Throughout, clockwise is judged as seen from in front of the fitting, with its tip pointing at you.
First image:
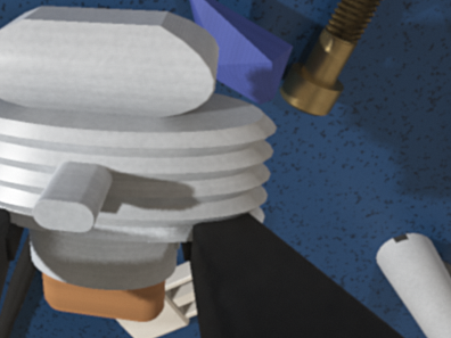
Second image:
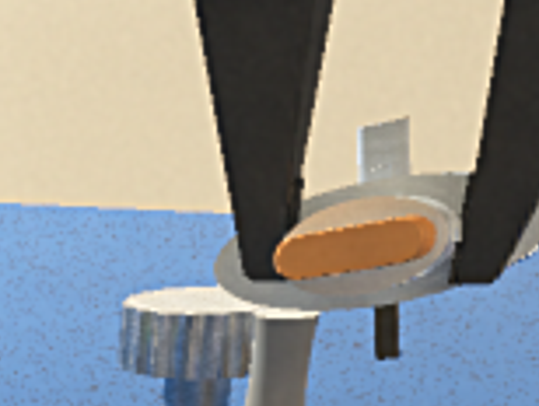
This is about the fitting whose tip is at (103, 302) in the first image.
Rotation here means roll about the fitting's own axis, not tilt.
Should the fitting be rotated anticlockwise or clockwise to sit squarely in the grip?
clockwise
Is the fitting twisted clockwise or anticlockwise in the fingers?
anticlockwise
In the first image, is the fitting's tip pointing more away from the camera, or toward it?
away
